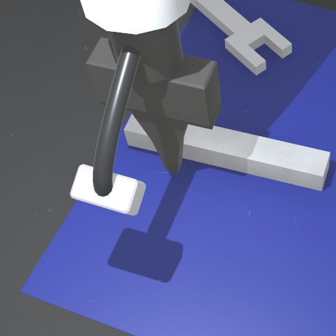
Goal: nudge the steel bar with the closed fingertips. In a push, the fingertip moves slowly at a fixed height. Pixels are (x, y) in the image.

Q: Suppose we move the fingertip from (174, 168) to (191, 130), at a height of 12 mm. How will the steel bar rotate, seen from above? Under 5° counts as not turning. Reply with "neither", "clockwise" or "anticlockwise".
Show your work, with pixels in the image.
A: In the image, it goes mostly up.
The center of mass is at (226, 148).
The push's line passes left of the center of mass.
Pushing up, left of the center of mass, turns it clockwise.
Answer: clockwise
